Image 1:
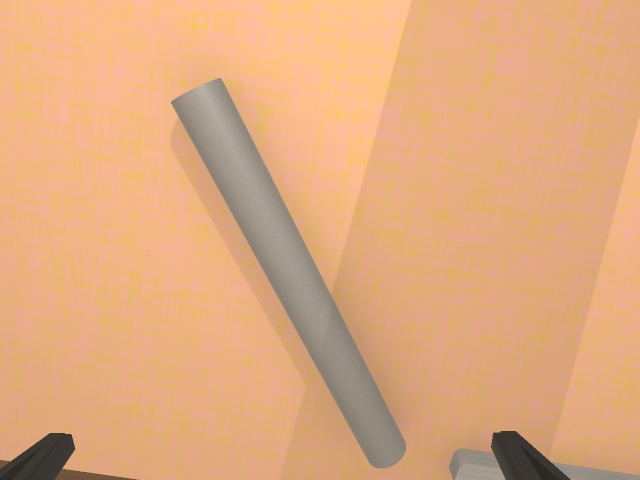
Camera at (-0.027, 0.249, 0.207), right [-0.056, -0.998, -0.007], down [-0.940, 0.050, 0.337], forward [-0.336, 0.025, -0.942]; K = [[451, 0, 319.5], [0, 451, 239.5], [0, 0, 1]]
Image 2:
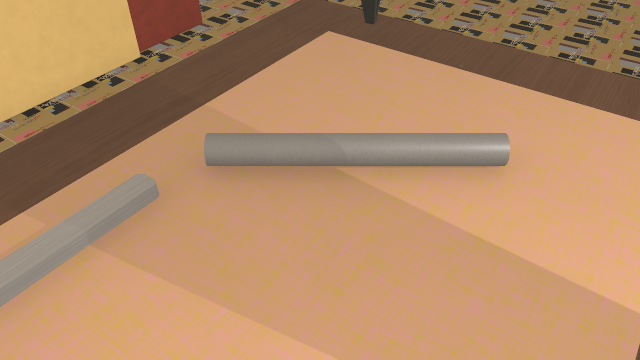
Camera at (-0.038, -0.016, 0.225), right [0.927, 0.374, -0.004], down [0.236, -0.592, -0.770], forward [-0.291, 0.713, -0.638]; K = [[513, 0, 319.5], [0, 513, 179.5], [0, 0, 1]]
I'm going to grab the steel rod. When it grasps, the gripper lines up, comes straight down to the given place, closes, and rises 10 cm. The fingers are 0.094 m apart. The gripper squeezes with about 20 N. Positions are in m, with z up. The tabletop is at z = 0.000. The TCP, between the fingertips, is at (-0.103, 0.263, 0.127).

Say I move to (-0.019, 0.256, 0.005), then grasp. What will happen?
The fingers miss it, and close on air.
